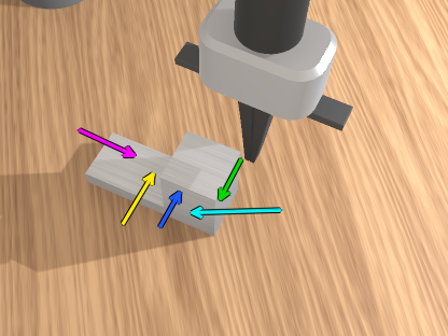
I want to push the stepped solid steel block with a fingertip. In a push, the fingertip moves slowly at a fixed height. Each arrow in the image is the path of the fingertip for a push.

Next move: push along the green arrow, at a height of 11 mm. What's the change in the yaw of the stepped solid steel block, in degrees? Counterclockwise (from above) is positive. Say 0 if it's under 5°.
-20
